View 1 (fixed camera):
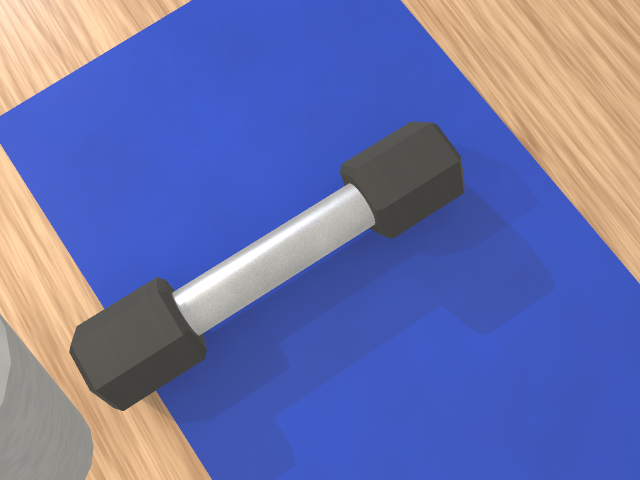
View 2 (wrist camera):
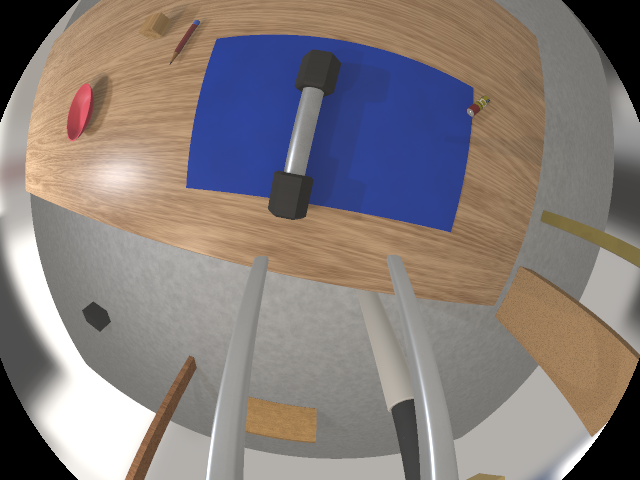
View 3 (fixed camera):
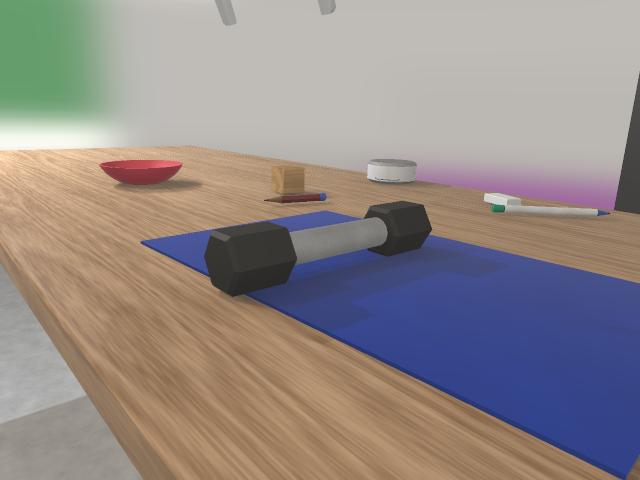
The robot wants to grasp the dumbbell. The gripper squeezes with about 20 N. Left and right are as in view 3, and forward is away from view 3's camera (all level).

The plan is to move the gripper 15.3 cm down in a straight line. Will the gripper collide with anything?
Yes.
